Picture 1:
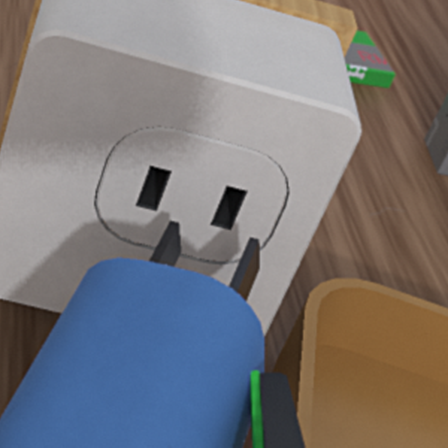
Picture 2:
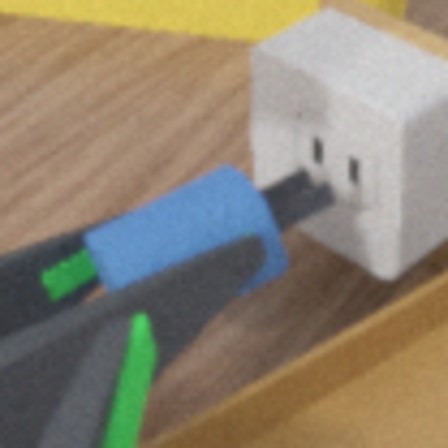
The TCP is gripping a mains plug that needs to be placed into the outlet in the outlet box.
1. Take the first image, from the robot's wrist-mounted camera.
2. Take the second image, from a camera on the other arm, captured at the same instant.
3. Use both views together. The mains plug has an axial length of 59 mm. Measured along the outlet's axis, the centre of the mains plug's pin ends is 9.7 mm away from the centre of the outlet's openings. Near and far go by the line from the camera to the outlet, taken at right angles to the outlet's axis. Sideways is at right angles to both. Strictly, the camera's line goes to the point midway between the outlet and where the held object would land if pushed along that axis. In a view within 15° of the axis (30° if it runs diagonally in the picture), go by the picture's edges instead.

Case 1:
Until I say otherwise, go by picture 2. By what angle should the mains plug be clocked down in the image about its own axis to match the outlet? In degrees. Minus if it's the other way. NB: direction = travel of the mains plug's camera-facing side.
19.4
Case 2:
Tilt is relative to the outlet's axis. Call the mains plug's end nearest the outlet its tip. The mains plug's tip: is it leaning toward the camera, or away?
toward
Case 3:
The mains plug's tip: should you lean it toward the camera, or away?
away
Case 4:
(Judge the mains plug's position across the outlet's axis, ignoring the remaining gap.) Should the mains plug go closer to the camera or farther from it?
Farther
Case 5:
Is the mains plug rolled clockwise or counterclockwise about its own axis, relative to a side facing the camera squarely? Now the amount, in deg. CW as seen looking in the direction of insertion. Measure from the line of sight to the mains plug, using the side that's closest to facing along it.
Hard to tell from this view: somewhere between 31.0° clockwise and 0.0°. A closer look or another angle would help.
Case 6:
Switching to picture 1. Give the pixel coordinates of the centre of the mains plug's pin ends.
(215, 243)
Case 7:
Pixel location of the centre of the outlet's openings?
(191, 198)
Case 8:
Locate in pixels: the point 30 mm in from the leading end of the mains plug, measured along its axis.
(144, 397)
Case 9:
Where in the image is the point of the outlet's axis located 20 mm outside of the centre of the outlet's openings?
(190, 282)
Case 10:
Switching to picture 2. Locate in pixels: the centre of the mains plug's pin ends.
(321, 183)
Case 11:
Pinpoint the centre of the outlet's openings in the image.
(335, 160)
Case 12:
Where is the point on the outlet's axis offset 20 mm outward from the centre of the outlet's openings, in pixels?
(281, 195)
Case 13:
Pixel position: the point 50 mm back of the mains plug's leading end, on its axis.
(146, 274)
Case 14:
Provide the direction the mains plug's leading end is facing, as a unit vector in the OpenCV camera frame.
[0.81, -0.39, 0.43]
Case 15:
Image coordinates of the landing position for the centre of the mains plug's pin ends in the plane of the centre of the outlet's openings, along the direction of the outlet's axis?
(346, 166)
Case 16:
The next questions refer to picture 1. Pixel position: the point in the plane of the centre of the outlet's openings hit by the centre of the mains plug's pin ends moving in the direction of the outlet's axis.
(214, 204)
